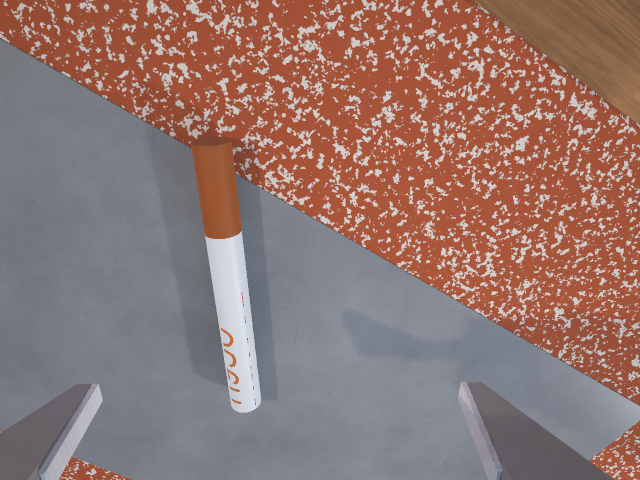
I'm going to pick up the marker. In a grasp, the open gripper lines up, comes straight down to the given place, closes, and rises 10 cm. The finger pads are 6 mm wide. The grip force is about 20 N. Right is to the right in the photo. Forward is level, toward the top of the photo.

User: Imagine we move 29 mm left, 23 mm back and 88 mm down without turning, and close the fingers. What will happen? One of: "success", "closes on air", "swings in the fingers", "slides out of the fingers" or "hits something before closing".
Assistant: success

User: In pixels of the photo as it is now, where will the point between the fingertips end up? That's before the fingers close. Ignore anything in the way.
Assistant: (233, 291)

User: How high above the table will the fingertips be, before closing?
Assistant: 8 mm
